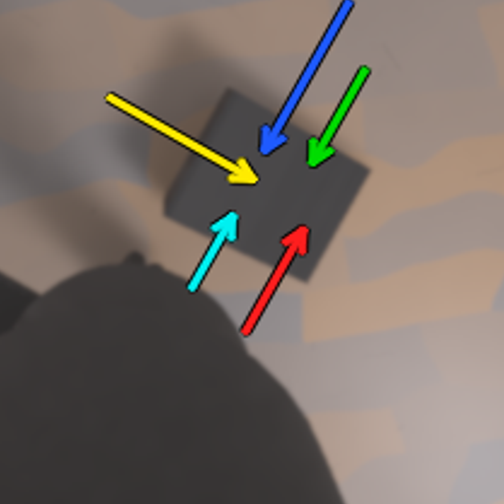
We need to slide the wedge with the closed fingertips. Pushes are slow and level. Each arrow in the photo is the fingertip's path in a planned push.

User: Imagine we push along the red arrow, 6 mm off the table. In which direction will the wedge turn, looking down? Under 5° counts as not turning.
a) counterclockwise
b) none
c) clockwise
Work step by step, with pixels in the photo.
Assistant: The push goes from (245, 331) to (303, 230).
In the photo, it goes mostly up.
The center of mass is at (249, 177).
The push's line passes right of the center of mass.
Pushing up, right of the center of mass, turns it counterclockwise.
Answer: a
